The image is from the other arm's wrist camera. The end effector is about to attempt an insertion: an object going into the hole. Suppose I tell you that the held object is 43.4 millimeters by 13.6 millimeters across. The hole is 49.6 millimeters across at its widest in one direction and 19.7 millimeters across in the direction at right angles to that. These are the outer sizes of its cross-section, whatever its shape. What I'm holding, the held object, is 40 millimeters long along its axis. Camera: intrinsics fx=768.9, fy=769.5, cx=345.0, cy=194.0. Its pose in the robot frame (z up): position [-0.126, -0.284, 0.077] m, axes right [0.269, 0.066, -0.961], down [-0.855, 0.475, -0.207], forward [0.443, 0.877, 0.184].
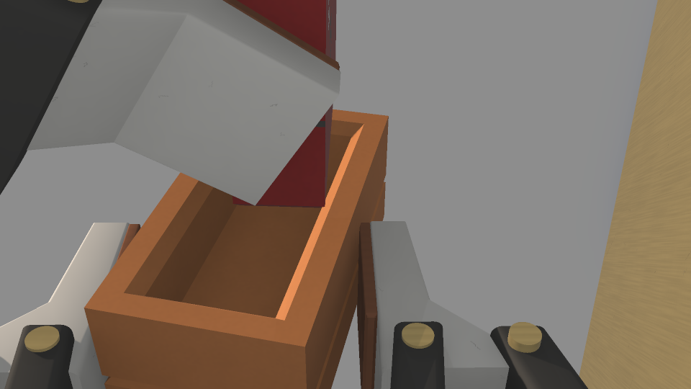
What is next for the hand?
Twist the object 11° clockwise, as seen from its back end. Shift the object 6 mm left and 9 mm toward the camera. Then guide it straight in.
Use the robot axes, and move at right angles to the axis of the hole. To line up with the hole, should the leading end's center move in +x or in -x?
-x
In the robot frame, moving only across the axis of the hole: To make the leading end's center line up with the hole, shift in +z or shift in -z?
+z
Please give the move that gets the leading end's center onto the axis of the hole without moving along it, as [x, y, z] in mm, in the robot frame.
[-9.0, -4.2, 2.0]
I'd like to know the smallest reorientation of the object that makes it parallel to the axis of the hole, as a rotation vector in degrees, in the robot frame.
[-1, 0, -1]
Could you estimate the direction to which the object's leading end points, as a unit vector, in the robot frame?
[-0.44, 0.90, -0.04]
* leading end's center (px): (291, 134)
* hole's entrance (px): (261, 195)
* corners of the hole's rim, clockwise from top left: (252, 115), (351, 127), (274, 307), (142, 285)
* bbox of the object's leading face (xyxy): [240, 77, 330, 207]
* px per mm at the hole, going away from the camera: 3.5
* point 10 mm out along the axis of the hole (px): (258, 144)
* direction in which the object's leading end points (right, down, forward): [-0.02, 0.81, 0.58]
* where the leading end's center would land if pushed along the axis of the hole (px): (292, 165)
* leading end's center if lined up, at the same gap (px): (259, 163)
